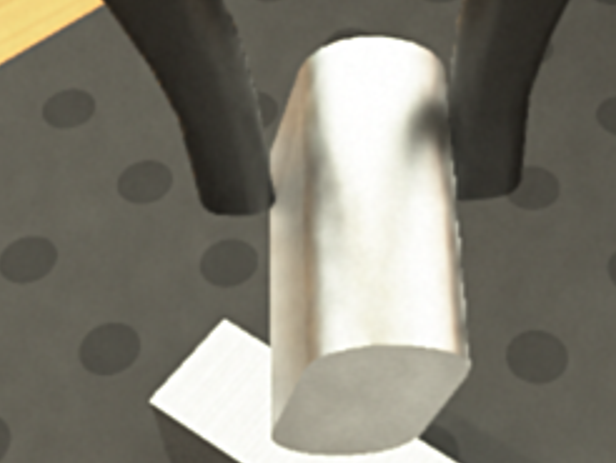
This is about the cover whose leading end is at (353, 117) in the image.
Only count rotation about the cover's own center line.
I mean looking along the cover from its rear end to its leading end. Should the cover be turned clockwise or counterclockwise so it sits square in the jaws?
Counterclockwise
